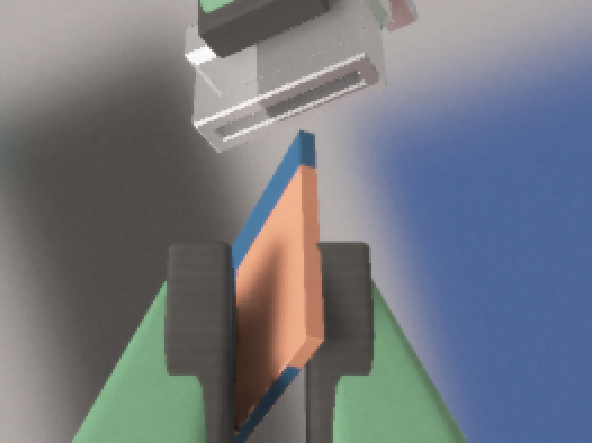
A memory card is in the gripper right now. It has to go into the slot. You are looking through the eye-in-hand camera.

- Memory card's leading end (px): (271, 192)
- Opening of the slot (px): (287, 107)
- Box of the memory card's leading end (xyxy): [232, 128, 314, 247]
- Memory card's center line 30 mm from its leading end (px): (270, 381)
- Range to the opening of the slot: 14.2 cm
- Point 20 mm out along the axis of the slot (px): (289, 210)
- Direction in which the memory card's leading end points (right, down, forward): [0.00, -0.74, 0.68]
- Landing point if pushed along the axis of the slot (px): (271, 89)
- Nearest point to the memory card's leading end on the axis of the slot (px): (289, 209)
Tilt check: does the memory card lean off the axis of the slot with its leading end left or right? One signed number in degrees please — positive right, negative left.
0
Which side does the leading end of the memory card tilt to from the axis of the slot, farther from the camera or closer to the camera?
Farther
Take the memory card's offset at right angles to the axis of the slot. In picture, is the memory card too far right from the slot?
No
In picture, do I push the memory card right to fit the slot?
Yes
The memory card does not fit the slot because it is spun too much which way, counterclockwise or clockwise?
counterclockwise
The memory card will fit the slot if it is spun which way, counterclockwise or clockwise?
clockwise
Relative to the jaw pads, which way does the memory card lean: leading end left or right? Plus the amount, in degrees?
0 deg
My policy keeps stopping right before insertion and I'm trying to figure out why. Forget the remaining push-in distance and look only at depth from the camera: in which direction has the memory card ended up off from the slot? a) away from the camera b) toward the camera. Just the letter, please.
b
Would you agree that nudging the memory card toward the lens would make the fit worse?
Yes
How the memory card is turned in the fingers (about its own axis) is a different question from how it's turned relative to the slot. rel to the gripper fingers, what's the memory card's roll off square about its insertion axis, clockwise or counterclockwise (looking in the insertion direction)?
clockwise
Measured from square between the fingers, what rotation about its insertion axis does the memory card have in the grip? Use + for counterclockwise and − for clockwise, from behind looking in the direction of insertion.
-23°
